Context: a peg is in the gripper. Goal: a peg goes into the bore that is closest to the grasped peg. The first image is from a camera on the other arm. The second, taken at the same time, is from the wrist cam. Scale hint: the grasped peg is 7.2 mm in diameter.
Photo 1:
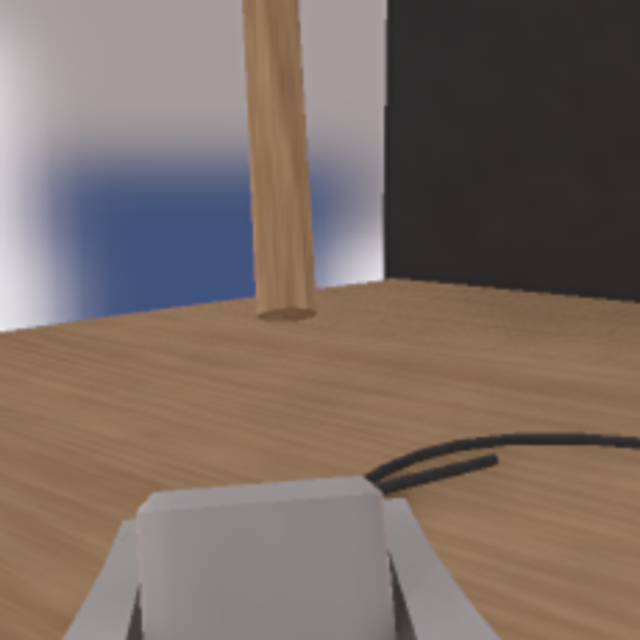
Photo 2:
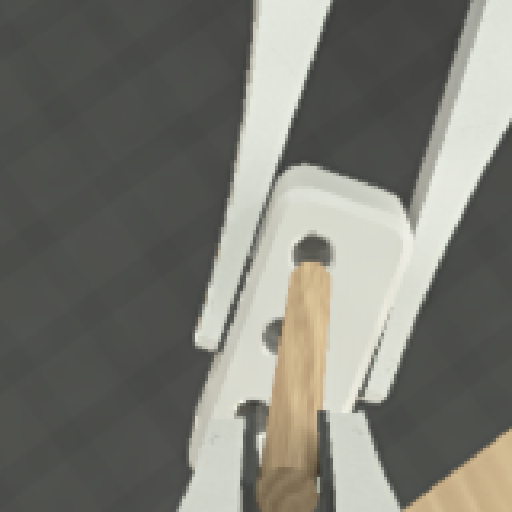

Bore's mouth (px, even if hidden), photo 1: (293, 483)
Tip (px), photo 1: (287, 315)
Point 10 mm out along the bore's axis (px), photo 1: (286, 399)
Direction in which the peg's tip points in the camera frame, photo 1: [0.05, 0.98, -0.21]
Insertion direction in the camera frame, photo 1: [0.08, 0.98, -0.16]
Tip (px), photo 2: (310, 281)
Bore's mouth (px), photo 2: (312, 256)
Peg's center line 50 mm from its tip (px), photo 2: (296, 405)
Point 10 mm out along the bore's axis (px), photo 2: (312, 271)
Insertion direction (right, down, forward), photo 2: [0.00, -0.26, 0.97]
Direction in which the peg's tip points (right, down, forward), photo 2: [0.04, -0.30, 0.95]
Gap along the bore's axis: 20.0 mm
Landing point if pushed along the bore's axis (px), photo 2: (309, 249)
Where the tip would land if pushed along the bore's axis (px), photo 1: (300, 482)
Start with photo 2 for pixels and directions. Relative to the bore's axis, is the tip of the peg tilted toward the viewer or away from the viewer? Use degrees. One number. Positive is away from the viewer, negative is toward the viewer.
-2.2
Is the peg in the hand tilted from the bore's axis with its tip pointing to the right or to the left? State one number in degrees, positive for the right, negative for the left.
2.6
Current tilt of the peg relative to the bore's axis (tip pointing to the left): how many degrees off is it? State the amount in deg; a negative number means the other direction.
-2.6
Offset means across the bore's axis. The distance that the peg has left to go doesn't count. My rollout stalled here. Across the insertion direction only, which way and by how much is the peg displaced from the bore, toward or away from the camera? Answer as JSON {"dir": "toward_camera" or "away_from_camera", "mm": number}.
{"dir": "toward_camera", "mm": 1.2}
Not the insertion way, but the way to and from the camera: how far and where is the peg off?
1.2 mm too close to the camera
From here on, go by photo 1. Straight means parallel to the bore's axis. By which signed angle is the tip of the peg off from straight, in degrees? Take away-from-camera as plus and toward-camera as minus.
-2.9°
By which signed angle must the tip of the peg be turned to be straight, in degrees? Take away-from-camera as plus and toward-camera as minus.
+2.9°
